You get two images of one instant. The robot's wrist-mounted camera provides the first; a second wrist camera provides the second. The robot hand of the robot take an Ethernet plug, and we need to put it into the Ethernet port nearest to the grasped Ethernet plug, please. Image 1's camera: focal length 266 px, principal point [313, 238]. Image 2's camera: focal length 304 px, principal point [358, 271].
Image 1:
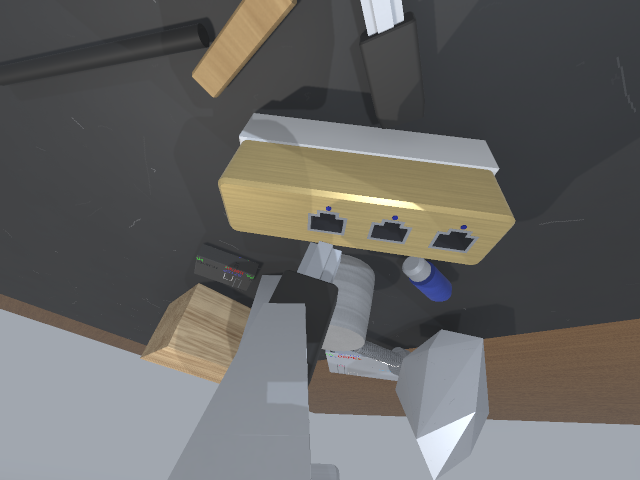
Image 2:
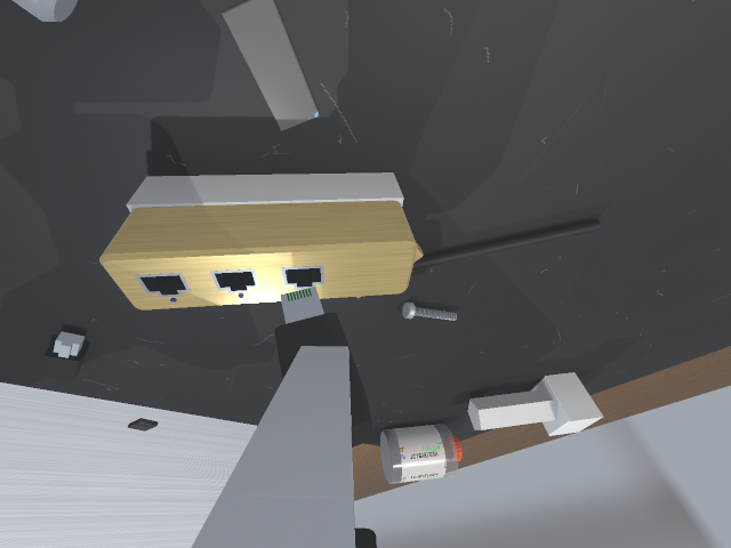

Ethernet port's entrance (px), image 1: [326, 224]
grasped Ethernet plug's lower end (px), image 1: [325, 251]
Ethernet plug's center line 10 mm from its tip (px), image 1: [316, 274]
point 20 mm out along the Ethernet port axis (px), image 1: [319, 267]
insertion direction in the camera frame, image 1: [0.15, -0.75, 0.64]
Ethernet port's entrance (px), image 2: [303, 275]
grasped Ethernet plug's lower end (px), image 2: [299, 296]
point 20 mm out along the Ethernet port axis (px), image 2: [303, 321]
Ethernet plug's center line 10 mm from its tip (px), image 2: [305, 319]
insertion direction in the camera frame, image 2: [-0.12, -0.71, 0.69]
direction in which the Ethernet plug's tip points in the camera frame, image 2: [-0.32, -0.65, 0.69]
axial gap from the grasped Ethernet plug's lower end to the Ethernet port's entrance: 11.4 mm
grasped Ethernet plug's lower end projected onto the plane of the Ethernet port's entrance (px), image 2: [299, 272]
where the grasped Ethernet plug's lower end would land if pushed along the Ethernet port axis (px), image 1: [329, 228]

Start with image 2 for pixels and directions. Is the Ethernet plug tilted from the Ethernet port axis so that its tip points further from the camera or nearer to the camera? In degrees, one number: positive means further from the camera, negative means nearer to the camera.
4

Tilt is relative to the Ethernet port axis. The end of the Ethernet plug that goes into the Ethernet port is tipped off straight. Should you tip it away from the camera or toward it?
toward

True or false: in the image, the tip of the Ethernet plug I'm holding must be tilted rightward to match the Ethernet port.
True

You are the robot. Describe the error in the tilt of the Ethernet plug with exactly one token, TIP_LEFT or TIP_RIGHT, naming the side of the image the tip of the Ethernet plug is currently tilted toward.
TIP_LEFT
